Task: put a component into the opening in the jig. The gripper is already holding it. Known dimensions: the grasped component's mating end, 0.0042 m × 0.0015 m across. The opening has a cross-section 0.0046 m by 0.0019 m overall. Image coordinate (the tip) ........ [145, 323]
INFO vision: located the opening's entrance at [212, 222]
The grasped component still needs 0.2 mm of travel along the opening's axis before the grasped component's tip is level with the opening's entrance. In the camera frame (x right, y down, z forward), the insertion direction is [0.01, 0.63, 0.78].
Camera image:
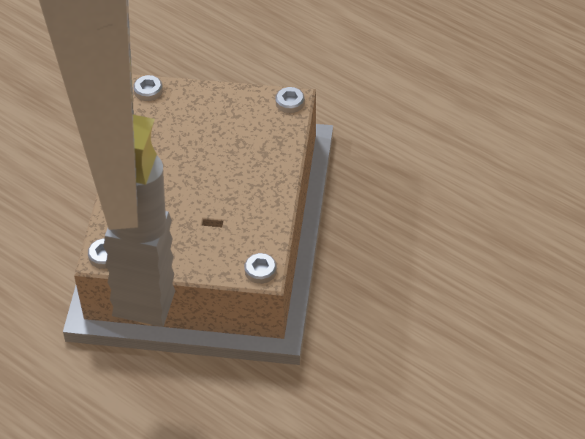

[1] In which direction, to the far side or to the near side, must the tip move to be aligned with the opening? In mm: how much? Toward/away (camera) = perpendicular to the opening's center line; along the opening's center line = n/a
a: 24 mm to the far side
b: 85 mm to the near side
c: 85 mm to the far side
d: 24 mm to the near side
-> a

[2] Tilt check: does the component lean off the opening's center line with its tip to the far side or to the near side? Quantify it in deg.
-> far side, 3.5°

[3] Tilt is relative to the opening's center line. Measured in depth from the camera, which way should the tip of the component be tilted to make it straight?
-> Toward the camera

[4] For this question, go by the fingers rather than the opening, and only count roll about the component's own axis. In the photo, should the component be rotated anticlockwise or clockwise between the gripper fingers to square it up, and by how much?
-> It should be rotated 18.2° anticlockwise between the fingers.

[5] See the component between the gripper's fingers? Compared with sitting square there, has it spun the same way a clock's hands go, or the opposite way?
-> It has spun the same way as a clock's hands, by 18.2°.

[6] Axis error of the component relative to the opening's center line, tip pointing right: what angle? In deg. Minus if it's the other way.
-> -2.5

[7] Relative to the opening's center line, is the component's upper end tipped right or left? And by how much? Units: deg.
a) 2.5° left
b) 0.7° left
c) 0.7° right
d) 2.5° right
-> d

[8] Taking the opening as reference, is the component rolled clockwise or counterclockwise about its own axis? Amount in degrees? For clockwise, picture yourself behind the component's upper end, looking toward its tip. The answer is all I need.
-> clockwise, 5.5°

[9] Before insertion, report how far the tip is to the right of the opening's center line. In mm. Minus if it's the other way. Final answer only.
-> -17

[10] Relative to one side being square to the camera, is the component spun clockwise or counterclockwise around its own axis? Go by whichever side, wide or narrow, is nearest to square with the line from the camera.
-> clockwise
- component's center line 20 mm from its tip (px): [140, 268]
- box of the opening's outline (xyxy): [201, 218, 223, 226]
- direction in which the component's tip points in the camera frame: [-0.04, 0.59, 0.81]
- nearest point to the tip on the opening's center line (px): [212, 221]
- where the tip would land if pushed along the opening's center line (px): [145, 323]
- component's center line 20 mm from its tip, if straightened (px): [135, 264]
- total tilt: 4.3°
